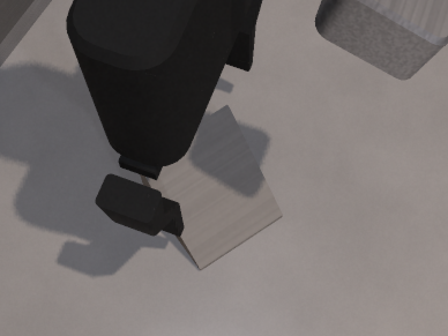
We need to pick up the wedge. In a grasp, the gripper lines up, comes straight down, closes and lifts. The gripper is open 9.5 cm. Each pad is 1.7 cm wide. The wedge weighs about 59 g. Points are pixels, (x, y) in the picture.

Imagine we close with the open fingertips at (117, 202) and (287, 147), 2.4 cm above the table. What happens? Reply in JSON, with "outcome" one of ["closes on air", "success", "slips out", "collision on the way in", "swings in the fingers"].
{"outcome": "success"}
